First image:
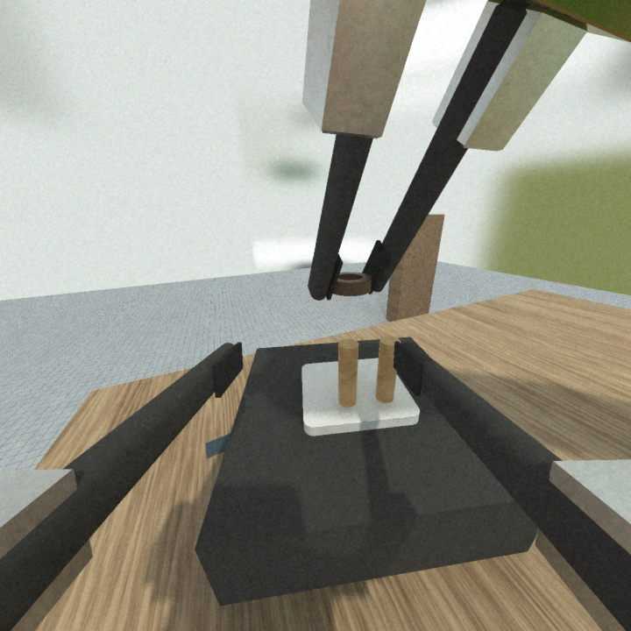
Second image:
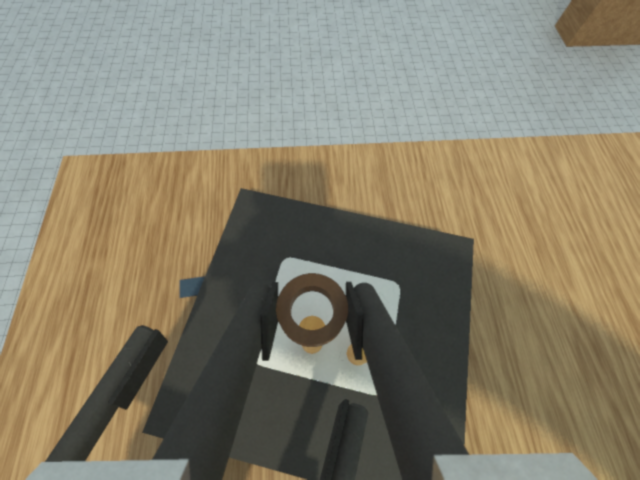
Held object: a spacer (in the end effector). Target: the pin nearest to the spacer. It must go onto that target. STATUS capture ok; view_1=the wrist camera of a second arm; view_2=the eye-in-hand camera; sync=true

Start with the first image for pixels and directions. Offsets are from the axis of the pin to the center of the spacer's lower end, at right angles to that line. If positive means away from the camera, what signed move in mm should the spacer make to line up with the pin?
-1 mm
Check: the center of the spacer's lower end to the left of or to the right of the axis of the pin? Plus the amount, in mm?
0 mm
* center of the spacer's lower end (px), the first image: x=349, y=289
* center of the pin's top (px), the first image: x=348, y=343
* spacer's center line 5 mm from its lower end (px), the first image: x=349, y=282
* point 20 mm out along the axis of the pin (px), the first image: x=349, y=317
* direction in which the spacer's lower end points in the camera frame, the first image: [0.02, 0.92, 0.38]
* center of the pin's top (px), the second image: x=312, y=329
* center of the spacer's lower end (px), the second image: x=312, y=311
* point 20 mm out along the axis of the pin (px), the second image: x=312, y=322
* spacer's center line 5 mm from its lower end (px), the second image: x=312, y=309
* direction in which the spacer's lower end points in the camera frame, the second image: [-0.02, 0.41, 0.91]
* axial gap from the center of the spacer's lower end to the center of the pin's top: 39 mm
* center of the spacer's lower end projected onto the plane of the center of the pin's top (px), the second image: x=312, y=328
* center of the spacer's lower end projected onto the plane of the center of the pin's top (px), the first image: x=348, y=343
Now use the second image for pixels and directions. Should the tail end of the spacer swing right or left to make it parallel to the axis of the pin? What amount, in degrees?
0°
